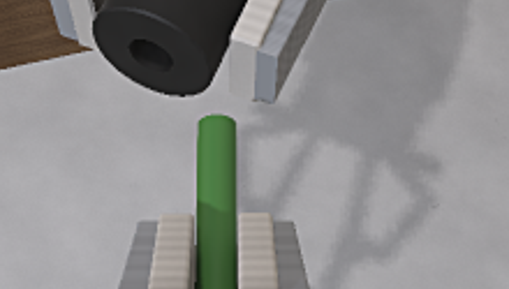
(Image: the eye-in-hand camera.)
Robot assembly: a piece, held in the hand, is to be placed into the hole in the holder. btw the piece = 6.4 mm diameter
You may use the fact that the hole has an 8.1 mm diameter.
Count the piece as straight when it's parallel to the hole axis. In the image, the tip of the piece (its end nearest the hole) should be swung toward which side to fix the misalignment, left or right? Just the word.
right
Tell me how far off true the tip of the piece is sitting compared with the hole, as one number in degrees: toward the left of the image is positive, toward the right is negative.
21°
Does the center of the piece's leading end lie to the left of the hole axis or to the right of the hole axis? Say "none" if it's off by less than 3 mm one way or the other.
Right
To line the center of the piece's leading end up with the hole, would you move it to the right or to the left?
Left
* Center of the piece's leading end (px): (217, 124)
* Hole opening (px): (151, 56)
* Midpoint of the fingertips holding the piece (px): (216, 259)
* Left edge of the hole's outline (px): (129, 44)
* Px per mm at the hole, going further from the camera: 3.2
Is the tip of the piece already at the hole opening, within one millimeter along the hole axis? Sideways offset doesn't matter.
No
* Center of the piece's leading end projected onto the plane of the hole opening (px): (232, 91)
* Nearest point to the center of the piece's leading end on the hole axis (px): (133, 88)
